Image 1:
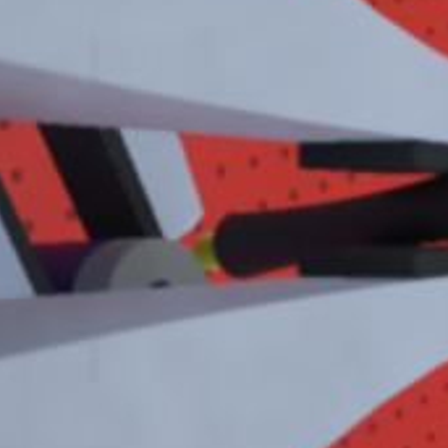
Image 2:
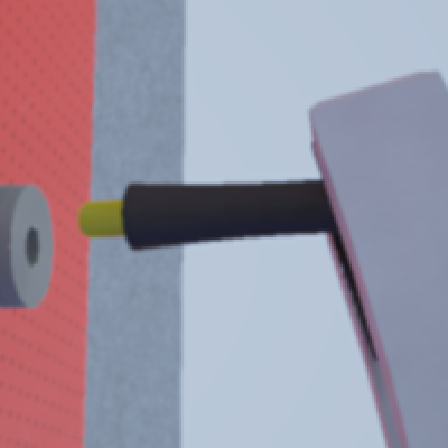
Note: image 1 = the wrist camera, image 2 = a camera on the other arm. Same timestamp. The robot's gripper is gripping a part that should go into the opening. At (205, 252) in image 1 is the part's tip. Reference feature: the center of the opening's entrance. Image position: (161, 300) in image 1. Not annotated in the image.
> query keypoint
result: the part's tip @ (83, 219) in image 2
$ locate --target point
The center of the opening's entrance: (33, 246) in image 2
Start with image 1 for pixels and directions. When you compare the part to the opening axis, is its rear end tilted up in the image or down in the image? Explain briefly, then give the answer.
Leading end at (205, 252)
30 mm back along its center line: (400, 216)
If it were straight, that would be at (403, 246)
The difference has a component of 30.4 px up in the image
At about 10.35 px/mm, that's 30.4 / 10.35 = 2.9 mm
Its rear end leans asin(2.9 / 30) = 6° that way, so its leading end points down in the image
So: Up
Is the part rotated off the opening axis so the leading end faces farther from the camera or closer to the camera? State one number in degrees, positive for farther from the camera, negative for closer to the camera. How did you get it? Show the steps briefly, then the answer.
If it were straight, the part would be seen about 39° from end-on
It's seen about 39° from end-on
Its rear end leans 39 - 39 = 0°
So: 0
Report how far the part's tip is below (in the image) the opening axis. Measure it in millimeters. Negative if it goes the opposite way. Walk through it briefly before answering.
Leading end at (205, 252), opening at (161, 300)
Gap along the axis ≈ 7.5 mm
Pushed straight in, it lands at (163, 253)
Its miss has a component of 46.6 px up in the image
Scale that way ≈ 8.86 px/mm
Offset = 46.6 / 8.86 = 5.3 mm
So: -5.3
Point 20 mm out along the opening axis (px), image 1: (280, 300)
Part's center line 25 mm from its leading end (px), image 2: (315, 206)
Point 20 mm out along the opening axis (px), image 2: (207, 246)
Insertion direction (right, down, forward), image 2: [-0.94, 0.00, 0.34]
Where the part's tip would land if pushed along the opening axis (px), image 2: (19, 220)
